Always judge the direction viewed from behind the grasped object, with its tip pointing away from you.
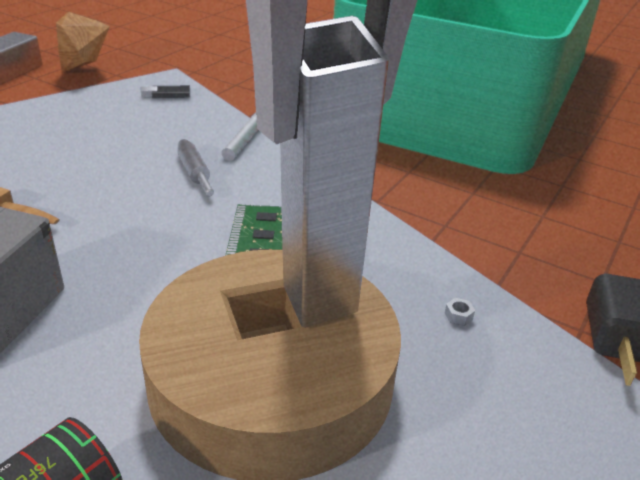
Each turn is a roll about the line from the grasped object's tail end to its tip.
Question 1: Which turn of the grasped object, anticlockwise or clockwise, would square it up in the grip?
anticlockwise

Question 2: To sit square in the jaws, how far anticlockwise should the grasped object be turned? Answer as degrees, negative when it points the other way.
18
